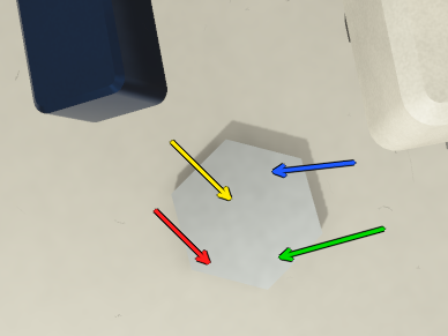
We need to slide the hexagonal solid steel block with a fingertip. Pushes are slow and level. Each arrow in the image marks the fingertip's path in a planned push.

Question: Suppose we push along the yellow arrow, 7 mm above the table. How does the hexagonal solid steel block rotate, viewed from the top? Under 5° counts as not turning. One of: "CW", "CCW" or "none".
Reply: none
